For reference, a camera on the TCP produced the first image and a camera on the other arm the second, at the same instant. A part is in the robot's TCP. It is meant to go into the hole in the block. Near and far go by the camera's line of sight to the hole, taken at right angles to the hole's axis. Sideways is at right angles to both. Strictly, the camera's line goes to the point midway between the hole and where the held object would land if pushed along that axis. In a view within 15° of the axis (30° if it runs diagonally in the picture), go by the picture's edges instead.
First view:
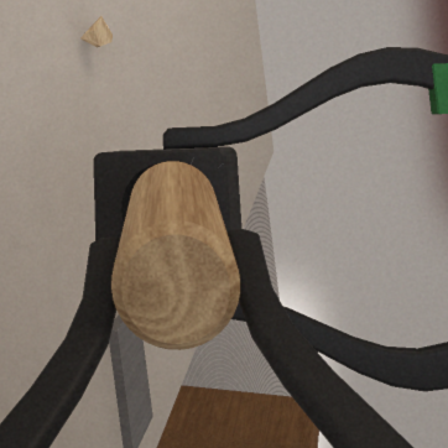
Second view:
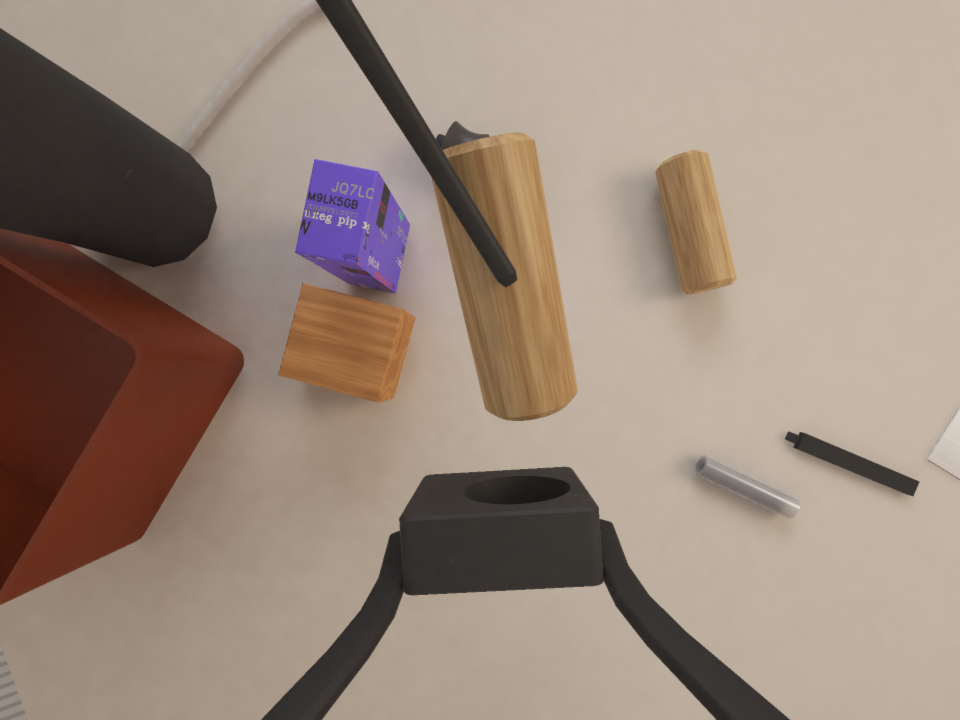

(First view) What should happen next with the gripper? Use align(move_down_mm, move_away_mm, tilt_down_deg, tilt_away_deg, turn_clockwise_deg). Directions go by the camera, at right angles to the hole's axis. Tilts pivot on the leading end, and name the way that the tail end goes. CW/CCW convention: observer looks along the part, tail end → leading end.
align(1.2, 11.2, -13, 13, 0)

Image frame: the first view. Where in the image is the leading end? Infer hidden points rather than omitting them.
[173, 202]

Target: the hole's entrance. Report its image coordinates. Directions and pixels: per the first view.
[164, 210]

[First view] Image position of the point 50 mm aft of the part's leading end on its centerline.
[175, 266]

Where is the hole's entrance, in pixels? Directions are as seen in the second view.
[516, 488]

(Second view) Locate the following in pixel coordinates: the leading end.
[531, 403]

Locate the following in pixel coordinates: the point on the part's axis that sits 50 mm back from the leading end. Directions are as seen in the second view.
[490, 199]

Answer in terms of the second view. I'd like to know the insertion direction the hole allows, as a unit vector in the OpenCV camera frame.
[0.06, 1.00, 0.02]

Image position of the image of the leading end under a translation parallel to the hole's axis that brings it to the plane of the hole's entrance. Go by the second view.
[537, 497]

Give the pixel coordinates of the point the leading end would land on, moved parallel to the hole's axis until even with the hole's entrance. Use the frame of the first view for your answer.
[194, 193]
